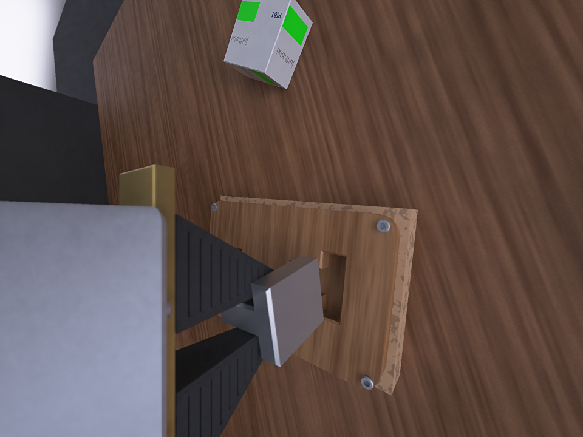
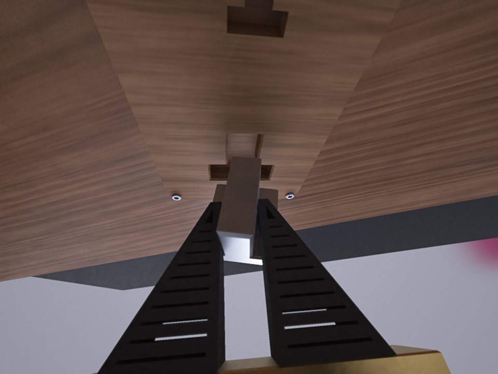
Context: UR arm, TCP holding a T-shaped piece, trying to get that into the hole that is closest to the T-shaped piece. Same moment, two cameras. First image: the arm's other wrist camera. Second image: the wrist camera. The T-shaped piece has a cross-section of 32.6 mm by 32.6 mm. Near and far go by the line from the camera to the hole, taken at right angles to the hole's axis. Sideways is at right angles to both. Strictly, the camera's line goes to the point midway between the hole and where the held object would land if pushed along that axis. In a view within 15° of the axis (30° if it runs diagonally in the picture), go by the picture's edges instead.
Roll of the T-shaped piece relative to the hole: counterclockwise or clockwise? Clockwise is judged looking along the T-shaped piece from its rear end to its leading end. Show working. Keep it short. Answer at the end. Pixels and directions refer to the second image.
Across its leading end, its midline runs from (218, 175) to (277, 180)
Matched to the hole, that would run from (217, 173) to (277, 182)
So it's rolled about 6° counterclockwise
So: Counterclockwise
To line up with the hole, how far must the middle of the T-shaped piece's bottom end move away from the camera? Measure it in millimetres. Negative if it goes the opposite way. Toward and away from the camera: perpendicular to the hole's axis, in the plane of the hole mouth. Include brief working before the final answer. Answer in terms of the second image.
The second image: leading end at (247, 177), hole at (242, 160)
The first image: leading end at (295, 283), hole at (312, 281)
Let g be the gap along the axis, d the offset away from the second image's camera, and s the offset to the right in the second image
s ≈ 2.0 mm
In the second image it looks 8.9 mm out along the axis: 0.75 g + 0.66 d - 0.01 s = 8.9
In the first image it looks 8.8 mm out along the axis: 0.55 g - 0.75 d - 0.36 s = 8.8
Solving: g = 14.0 mm, d = -2.4 mm
So: 2.4
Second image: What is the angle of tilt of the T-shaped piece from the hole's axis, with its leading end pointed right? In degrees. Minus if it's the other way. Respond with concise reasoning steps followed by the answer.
Leading end at (247, 177)
30 mm back along its center line: (239, 234)
If it were straight, that would be at (252, 235)
The difference has a component of 13.2 px left
At about 2.37 px/mm, that's 13.2 / 2.37 = 5.6 mm
Its rear end leans asin(5.6 / 30) = 11° that way, so its leading end points right
So: 11
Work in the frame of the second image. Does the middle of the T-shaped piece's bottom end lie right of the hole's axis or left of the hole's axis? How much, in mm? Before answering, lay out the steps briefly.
Leading end at (247, 177), hole at (242, 160)
Gap along the axis ≈ 14.0 mm
Pushed straight in, it lands at (245, 157)
Its miss has a component of 3.6 px right
Scale that way ≈ 1.83 px/mm
Offset = 3.6 / 1.83 = 2.0 mm
So: Right, 2.0 mm
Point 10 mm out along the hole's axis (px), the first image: (303, 285)
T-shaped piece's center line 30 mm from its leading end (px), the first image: (255, 310)
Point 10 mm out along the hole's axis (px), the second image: (243, 174)
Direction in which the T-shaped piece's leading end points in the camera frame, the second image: [0.11, -0.81, 0.57]
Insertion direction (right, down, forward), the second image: [-0.07, -0.83, 0.56]
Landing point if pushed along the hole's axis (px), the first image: (308, 277)
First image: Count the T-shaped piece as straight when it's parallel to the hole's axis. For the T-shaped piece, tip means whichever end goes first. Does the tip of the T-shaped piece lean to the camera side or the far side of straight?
It leans to the camera side, by 6°.
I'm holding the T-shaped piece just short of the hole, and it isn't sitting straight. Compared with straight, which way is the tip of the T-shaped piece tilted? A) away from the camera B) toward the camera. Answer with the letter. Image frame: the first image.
B
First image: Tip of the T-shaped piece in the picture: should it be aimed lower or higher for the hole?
lower
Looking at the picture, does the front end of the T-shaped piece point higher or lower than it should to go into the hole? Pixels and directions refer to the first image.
higher
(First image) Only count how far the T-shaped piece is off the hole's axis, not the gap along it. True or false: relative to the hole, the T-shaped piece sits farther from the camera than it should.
True
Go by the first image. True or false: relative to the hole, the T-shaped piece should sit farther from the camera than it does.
False
